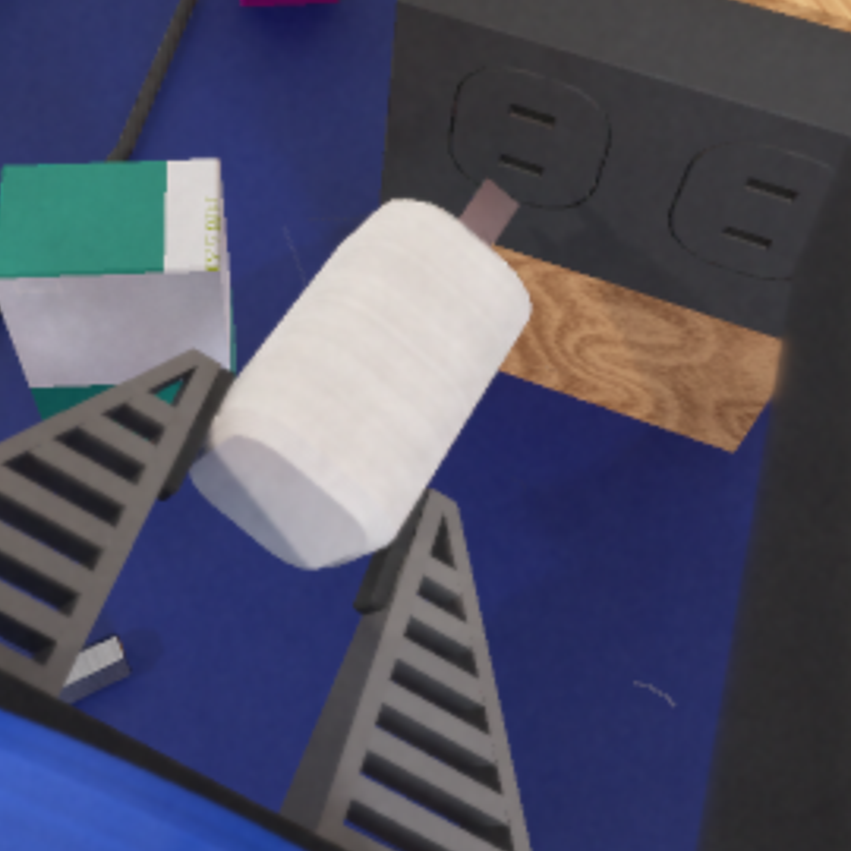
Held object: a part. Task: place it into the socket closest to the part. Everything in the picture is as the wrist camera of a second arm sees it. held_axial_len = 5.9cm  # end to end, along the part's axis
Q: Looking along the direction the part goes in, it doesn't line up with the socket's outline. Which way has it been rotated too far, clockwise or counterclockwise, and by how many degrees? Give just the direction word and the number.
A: clockwise 24

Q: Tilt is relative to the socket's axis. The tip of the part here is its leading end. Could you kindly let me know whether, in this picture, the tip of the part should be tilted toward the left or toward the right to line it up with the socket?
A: The tip should be tilted toward the left.

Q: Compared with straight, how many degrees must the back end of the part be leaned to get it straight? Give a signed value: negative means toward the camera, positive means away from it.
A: +3°

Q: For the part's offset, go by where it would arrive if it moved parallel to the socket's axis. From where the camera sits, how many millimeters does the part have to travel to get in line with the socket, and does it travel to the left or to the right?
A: 2.6 mm, to the right
